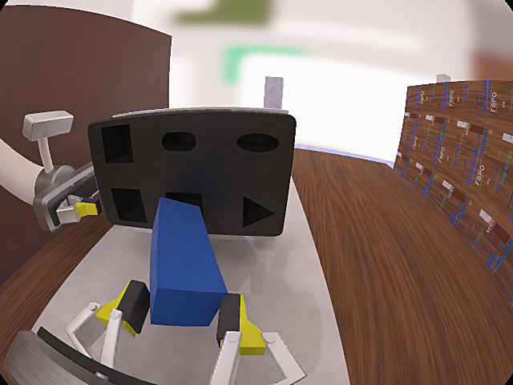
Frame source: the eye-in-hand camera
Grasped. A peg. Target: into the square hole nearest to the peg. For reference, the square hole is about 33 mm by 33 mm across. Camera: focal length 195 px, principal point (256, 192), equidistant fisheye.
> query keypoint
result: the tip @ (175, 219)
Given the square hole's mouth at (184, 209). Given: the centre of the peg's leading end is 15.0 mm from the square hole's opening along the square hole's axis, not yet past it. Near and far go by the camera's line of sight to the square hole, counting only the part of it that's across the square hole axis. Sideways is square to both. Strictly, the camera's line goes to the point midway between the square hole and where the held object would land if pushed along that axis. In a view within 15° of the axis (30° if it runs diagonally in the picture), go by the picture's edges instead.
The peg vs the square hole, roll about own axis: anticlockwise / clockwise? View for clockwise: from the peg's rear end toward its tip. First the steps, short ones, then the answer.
Across its tip, its midline runs from (156, 214) to (193, 223)
Matched to the square hole, that would run from (156, 221) to (194, 216)
So it's rolled about 24° clockwise
Answer: Clockwise
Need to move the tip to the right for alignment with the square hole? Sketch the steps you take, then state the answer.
Tip at (175, 219), square hole at (184, 209)
Gap along the axis ≈ 15.0 mm
Pushed straight in, it lands at (180, 209)
Its miss has a component of 3.9 px to the left
Scale that way ≈ 1.14 px/mm
Offset = 3.9 / 1.14 = 3.4 mm
Answer: Yes
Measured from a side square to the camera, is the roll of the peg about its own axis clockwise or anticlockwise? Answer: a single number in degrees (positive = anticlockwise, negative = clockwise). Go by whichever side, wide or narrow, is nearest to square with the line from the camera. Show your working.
Across its tip, its midline runs from (156, 214) to (193, 223)
Square to the camera, that would run from (155, 219) to (194, 218)
So it's rolled about 18° clockwise
Answer: -18
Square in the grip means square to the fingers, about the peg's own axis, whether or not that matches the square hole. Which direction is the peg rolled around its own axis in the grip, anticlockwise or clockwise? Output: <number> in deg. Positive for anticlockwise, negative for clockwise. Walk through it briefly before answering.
Across its tip, its midline runs from (156, 214) to (193, 223)
Square in the fingers, that would run from (155, 221) to (194, 216)
So it's rolled about 23° clockwise
Answer: -23
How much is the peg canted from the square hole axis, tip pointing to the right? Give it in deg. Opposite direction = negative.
-17
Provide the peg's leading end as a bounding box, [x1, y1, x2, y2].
[152, 196, 199, 238]
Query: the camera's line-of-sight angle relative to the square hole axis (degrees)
36
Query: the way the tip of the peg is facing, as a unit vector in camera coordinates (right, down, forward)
[-0.38, -0.41, 0.83]
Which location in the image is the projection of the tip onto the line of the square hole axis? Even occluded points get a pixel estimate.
(179, 219)
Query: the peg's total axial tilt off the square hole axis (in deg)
21
